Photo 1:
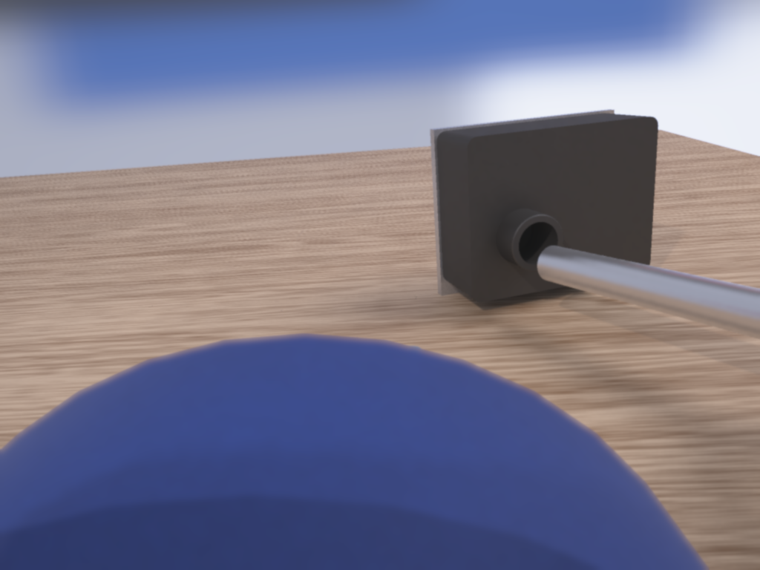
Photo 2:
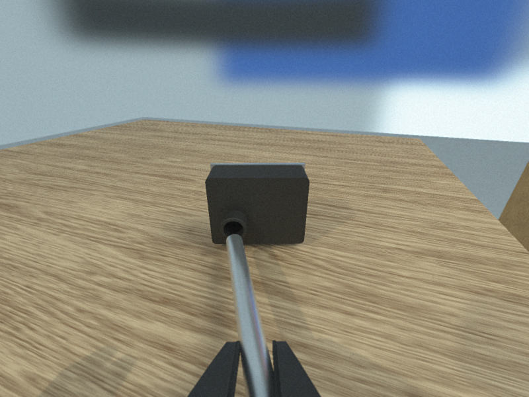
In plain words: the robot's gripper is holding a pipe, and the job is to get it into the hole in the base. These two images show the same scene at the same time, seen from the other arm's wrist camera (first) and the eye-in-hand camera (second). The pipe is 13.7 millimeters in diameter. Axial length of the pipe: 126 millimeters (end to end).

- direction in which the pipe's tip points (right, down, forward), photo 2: [-0.21, -0.40, 0.89]
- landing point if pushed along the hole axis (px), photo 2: [235, 235]
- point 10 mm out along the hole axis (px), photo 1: [552, 249]
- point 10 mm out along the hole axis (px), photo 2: [232, 236]
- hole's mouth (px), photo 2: [233, 229]
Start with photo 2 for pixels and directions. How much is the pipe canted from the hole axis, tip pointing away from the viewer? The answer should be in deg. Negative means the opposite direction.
+4.9
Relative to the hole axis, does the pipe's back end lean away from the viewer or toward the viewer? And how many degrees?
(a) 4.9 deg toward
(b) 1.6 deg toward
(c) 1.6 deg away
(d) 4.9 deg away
a
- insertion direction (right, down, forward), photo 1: [-0.30, -0.28, 0.91]
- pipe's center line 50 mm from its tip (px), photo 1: [660, 289]
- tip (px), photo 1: [550, 263]
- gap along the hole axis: 8 mm
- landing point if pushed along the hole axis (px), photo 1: [540, 258]
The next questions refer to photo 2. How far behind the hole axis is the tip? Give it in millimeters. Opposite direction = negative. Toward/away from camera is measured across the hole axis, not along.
+6
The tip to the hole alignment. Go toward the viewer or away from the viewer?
toward
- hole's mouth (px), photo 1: [538, 243]
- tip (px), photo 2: [234, 241]
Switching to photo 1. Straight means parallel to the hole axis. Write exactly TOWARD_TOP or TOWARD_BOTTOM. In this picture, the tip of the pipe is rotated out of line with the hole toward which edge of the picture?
TOWARD_BOTTOM
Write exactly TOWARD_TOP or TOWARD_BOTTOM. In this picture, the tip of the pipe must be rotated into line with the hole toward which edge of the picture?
TOWARD_TOP
